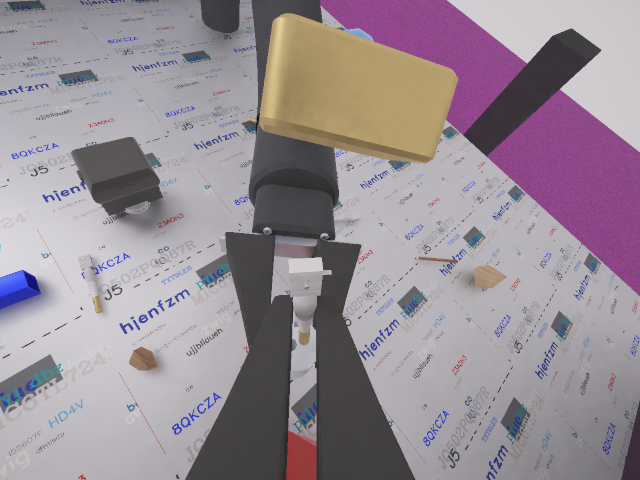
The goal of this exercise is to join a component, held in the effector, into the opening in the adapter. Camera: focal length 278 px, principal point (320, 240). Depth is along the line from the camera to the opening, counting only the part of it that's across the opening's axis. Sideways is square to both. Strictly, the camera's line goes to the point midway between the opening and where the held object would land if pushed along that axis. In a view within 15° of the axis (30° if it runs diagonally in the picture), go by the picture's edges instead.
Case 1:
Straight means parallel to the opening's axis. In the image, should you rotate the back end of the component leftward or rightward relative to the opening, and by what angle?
Rightward, 9°
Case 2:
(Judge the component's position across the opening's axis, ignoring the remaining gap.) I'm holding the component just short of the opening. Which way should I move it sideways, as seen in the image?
Left.
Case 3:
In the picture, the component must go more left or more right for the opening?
More left
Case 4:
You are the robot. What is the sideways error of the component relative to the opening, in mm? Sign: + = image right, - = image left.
+5 mm
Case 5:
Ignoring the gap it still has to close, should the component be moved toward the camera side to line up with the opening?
Yes
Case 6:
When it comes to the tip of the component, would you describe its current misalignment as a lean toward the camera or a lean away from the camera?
Away
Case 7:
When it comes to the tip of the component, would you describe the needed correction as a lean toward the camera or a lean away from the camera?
Toward
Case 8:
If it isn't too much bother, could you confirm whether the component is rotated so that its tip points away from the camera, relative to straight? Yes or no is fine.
Yes
